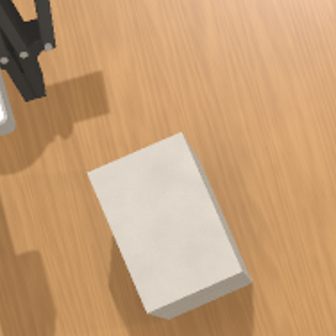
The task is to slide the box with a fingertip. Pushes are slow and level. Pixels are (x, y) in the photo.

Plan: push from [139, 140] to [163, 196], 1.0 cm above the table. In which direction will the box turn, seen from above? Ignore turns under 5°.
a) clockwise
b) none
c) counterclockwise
b
